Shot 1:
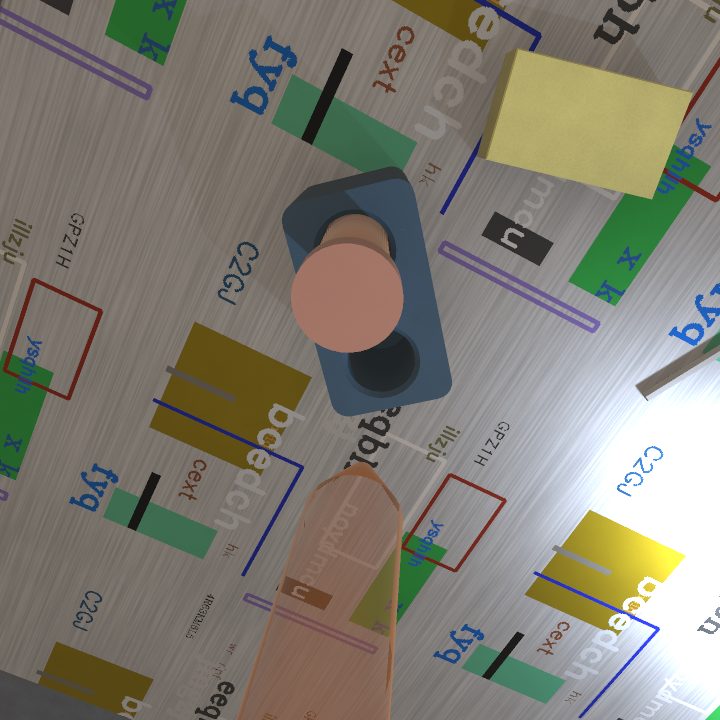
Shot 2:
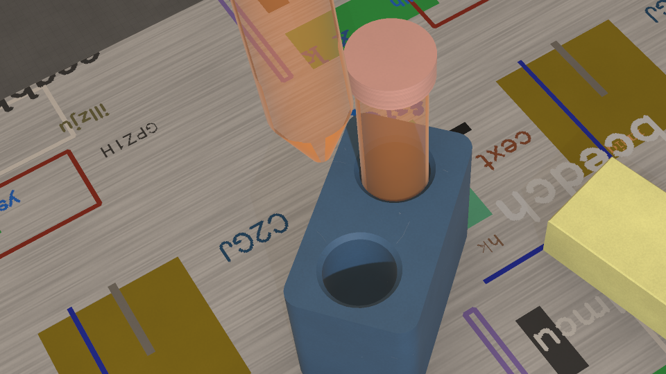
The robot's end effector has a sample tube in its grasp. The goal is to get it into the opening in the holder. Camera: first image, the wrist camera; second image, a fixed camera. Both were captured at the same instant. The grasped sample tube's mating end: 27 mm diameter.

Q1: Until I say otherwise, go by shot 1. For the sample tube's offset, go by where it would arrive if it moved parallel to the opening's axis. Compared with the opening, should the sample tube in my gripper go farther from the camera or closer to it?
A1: It should go closer to the camera.
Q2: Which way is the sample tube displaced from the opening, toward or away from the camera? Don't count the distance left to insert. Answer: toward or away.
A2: away
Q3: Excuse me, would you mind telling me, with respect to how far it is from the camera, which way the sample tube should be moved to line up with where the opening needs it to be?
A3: Nearer the camera
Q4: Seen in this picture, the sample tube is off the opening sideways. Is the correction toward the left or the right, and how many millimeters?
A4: Toward the right, 6 mm
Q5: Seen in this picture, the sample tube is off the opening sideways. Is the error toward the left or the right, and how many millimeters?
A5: Toward the left, 6 mm
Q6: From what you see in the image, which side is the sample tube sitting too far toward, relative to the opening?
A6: The left
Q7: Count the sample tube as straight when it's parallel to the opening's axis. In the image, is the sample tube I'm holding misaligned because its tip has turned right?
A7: Yes
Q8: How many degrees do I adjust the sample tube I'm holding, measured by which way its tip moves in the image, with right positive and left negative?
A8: -5°
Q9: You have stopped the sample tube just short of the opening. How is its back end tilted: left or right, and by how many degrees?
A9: Left, 5°
